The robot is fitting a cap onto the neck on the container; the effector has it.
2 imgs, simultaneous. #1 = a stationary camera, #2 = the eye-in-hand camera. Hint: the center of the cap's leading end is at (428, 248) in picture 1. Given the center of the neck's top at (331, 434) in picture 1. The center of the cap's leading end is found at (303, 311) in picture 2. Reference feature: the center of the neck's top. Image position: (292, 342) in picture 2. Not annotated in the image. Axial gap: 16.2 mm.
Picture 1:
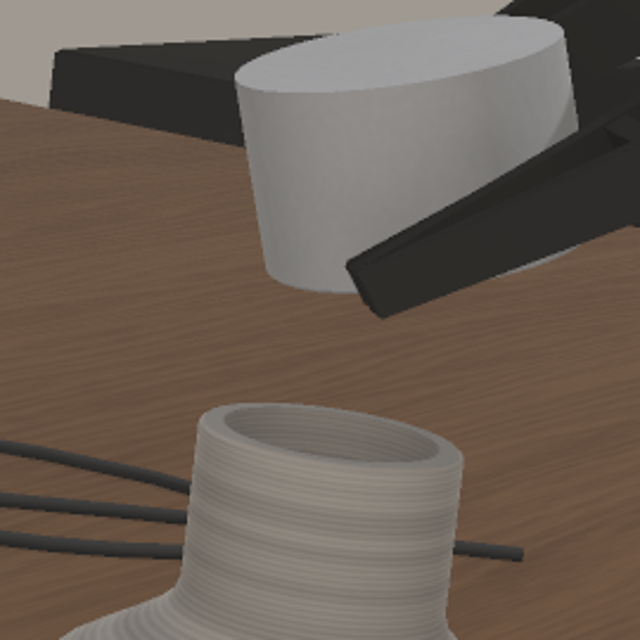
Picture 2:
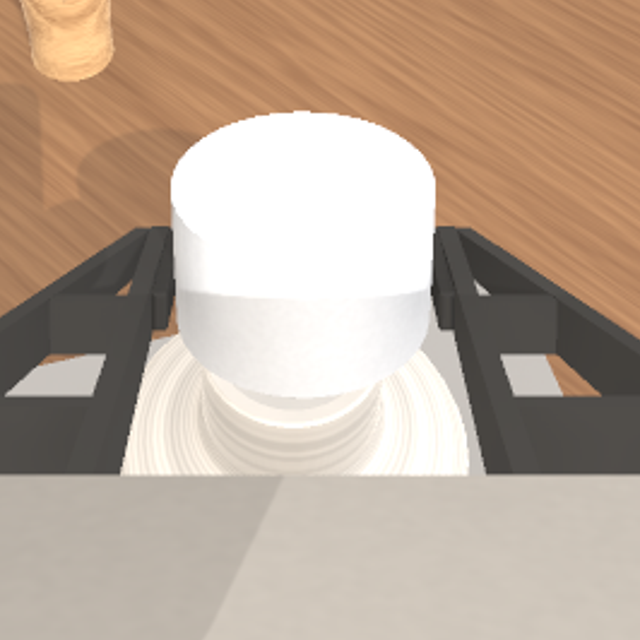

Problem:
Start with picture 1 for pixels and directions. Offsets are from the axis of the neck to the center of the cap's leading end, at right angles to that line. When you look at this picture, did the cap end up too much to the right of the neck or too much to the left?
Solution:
right
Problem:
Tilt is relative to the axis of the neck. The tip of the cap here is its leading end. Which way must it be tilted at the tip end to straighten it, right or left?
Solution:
left
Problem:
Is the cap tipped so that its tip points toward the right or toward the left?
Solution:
Its tip points toward the right.
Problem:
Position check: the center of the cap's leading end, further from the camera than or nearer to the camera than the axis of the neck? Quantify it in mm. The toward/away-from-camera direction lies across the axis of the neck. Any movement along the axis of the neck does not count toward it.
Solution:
further, 3 mm
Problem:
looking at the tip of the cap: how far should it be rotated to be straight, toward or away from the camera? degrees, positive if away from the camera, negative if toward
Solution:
-6°
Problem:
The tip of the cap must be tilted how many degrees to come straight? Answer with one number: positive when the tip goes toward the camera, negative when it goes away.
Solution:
+6°
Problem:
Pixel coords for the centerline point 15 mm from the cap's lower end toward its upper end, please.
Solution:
(400, 74)
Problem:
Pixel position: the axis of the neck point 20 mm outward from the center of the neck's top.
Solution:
(359, 198)
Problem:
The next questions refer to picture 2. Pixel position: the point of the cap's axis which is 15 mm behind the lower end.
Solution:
(303, 197)
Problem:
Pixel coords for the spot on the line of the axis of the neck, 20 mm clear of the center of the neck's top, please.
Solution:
(295, 240)
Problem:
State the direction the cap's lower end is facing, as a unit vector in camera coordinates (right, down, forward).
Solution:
[0.00, 0.90, 0.44]
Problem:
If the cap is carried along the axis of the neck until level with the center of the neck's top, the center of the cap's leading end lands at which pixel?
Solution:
(300, 392)
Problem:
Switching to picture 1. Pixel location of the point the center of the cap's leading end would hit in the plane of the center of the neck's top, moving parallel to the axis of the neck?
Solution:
(406, 438)
